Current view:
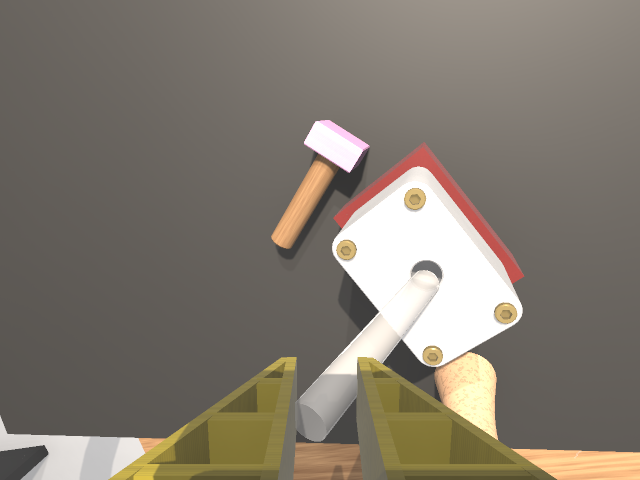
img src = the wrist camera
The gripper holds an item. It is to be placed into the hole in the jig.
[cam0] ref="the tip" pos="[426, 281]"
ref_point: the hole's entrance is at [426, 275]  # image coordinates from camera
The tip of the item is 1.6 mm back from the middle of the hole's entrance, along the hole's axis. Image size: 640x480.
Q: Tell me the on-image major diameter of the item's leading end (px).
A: 26 px

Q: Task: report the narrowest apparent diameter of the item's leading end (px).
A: 21 px

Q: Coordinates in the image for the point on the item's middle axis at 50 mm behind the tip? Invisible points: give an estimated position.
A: [352, 369]

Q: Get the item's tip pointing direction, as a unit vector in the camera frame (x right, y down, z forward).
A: [0.54, -0.35, 0.77]

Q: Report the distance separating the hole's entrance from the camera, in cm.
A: 15.1 cm

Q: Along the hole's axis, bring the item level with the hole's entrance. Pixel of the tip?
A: [426, 280]

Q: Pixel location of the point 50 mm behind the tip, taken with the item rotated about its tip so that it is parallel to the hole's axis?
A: [424, 364]

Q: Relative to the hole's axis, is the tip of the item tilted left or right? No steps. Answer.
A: Right

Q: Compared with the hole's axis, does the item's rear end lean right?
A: No

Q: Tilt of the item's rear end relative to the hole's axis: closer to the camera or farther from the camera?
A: Farther

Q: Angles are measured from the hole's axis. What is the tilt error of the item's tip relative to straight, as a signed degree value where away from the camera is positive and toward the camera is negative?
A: -6°

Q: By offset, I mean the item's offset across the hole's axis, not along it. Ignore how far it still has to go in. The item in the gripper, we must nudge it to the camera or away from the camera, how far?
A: To the camera, 1.6 mm.

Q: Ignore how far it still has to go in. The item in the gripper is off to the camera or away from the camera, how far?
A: Away from the camera, 1.6 mm.
